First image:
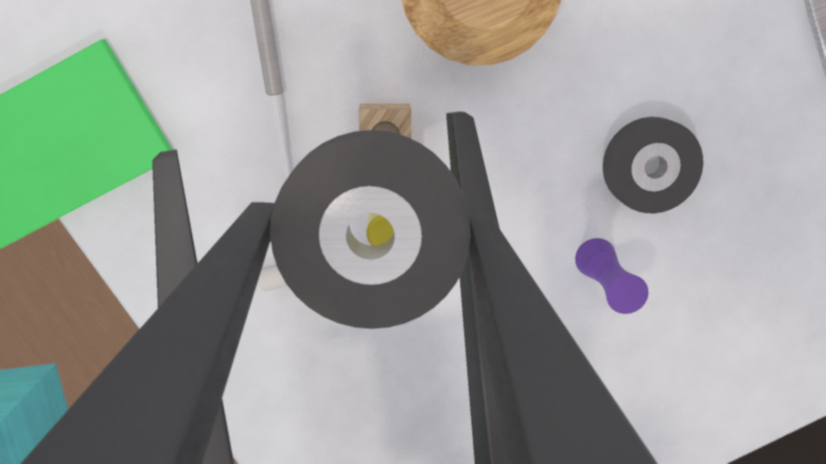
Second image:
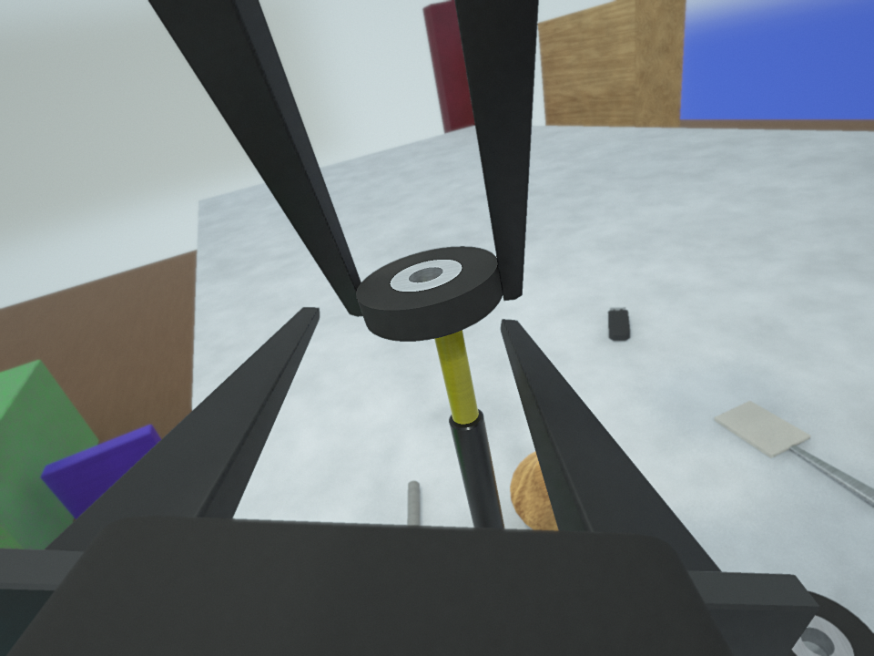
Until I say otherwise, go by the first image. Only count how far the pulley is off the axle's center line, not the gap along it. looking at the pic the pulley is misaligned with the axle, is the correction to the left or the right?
to the right

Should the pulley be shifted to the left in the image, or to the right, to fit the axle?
It should be shifted to the right.

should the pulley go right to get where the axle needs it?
yes

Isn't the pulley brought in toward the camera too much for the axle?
Yes

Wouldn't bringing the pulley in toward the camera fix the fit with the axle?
No

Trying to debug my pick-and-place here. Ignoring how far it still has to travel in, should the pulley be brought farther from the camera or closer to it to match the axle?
Farther

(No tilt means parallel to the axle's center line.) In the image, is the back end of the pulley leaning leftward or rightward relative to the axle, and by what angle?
Leftward, 2°

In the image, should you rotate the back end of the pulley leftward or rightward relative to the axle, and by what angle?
Rightward, 2°
